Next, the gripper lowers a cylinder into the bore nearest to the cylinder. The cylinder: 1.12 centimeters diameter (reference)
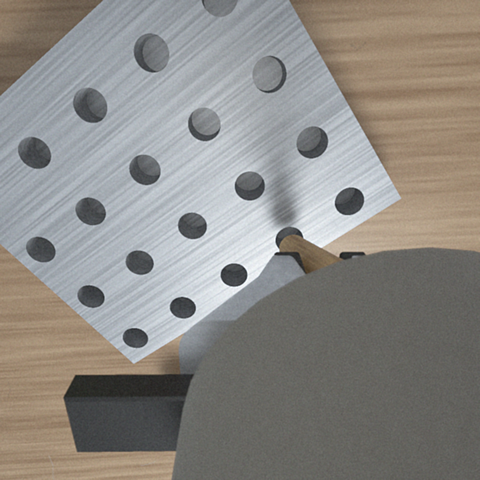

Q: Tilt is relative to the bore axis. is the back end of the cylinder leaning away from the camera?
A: no
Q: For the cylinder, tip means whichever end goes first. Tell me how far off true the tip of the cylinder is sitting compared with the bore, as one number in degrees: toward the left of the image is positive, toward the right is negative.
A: 10.0°
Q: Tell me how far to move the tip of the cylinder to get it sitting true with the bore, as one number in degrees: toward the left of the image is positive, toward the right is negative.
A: -10.0°
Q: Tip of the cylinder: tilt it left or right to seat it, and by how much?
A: Right by 10.0°
